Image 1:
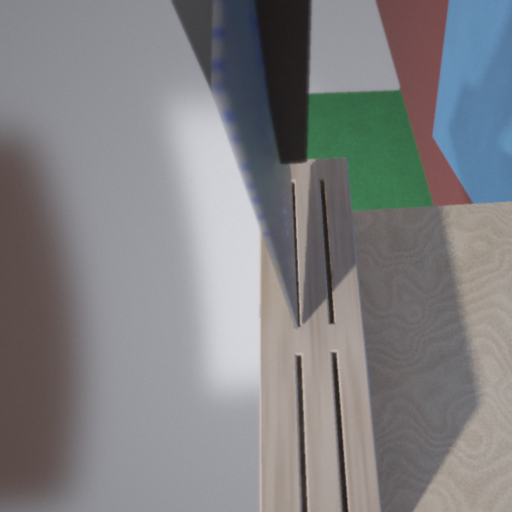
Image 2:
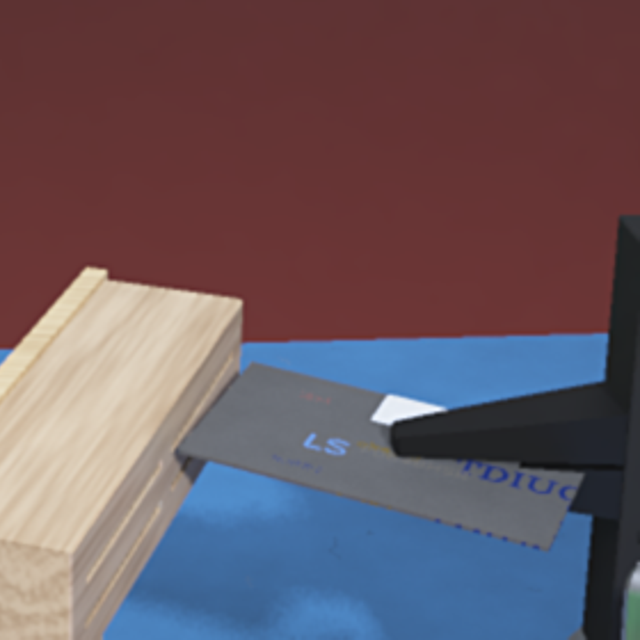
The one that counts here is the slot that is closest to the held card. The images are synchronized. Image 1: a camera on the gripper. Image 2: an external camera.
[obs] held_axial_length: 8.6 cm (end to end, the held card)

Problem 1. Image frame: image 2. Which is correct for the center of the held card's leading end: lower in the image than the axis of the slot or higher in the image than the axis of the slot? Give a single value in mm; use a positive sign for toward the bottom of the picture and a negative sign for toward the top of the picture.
0.8
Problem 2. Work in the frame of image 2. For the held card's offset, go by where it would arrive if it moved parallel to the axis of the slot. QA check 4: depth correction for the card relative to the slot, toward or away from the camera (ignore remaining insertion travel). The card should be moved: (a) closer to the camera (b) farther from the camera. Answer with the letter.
b
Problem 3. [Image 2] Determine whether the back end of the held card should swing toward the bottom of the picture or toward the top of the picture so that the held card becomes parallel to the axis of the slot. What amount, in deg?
up, 5°
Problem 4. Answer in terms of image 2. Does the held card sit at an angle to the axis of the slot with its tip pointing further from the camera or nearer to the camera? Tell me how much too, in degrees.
further, 3°
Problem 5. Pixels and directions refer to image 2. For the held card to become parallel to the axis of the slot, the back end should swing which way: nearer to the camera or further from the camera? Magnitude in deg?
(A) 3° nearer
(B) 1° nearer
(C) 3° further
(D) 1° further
C
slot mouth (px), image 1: (294, 247)
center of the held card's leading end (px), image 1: (293, 247)
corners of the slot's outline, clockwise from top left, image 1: (290, 182), (294, 182), (300, 322), (295, 323)
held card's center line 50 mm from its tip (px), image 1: (271, 135)
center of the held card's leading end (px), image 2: (215, 404)
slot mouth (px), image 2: (203, 399)
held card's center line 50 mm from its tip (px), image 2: (417, 456)
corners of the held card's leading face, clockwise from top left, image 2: (249, 363), (249, 366), (178, 450), (178, 446)
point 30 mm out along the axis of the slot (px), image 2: (325, 419)
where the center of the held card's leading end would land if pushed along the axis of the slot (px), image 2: (201, 402)
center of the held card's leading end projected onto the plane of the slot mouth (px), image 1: (294, 252)
